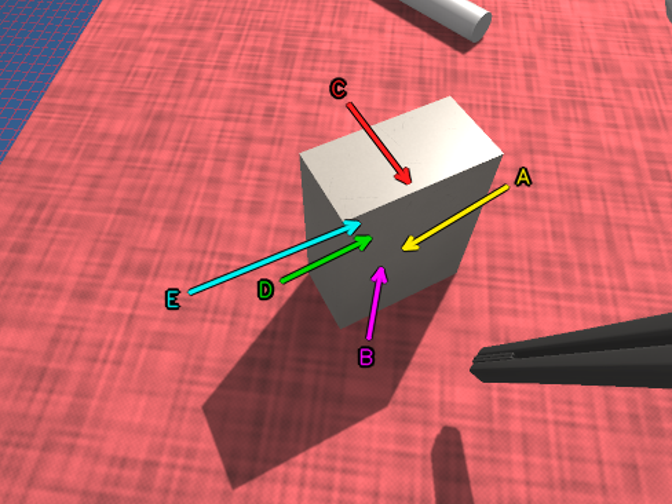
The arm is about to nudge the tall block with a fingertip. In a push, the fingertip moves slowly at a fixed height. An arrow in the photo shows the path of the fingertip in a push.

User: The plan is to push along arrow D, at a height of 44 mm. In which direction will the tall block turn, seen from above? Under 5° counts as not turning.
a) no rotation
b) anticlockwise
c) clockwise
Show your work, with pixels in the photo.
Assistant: The push goes from (282, 281) to (368, 238).
In the photo, it goes mostly right.
The center of mass is at (390, 222). Projected to the push's height, it's at (393, 204).
The push's line passes below the center of mass.
Pushing right, below the center of mass, turns it counterclockwise.
Answer: b
